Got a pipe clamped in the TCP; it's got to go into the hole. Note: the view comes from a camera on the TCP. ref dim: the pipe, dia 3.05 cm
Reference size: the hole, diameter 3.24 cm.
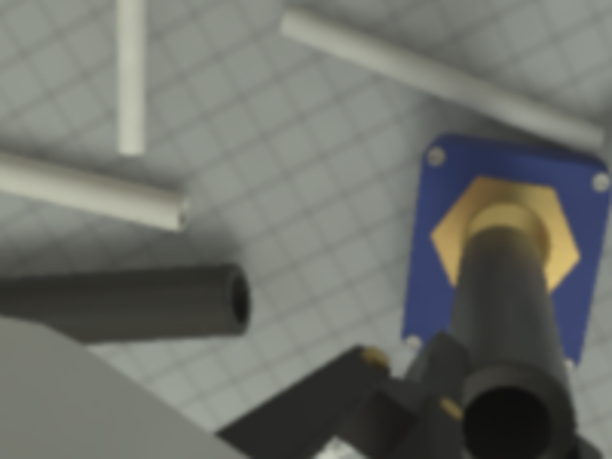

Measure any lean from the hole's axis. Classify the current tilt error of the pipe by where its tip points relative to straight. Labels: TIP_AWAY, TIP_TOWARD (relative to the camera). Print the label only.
TIP_AWAY
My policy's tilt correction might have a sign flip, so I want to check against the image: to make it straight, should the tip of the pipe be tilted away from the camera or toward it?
The tip should be tilted toward the camera.
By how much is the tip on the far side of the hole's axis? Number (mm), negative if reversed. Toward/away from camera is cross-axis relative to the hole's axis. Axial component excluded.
+1
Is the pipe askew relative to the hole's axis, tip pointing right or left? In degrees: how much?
2° left
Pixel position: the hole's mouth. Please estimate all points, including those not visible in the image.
(505, 246)
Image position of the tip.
(500, 266)
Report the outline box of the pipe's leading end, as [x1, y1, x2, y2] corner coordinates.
[458, 224, 542, 306]
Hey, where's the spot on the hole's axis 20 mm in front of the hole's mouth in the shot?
(503, 261)
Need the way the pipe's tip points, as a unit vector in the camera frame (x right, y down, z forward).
[-0.01, -0.30, 0.95]
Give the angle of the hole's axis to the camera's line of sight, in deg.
16
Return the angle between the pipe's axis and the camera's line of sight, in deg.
14
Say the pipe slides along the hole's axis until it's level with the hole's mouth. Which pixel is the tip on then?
(502, 250)
